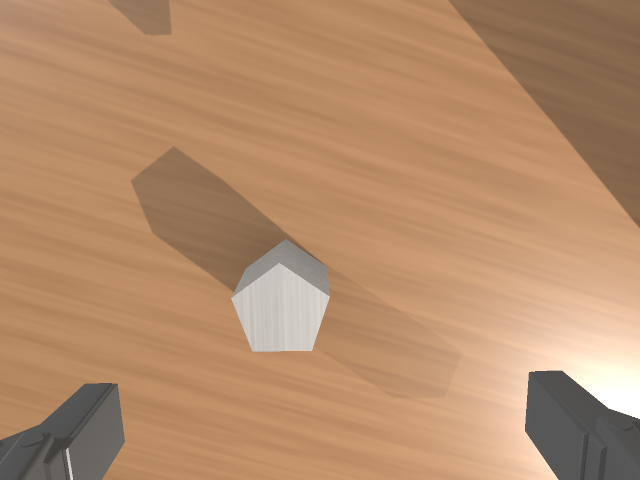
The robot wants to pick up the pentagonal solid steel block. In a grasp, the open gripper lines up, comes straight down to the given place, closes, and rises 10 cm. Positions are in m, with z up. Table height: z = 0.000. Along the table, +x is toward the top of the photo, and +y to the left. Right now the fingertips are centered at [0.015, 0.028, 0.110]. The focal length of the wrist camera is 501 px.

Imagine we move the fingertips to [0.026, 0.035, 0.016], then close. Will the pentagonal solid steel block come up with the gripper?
Yes.

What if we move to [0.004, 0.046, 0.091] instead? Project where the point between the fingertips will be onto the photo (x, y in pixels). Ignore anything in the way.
[264, 403]

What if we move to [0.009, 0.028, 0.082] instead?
[322, 375]

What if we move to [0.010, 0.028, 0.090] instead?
[323, 384]

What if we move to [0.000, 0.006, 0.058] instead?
[379, 366]

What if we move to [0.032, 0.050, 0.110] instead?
[238, 346]

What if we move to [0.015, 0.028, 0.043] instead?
[321, 315]

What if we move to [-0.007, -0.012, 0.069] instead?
[433, 396]

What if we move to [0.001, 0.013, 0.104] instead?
[376, 438]
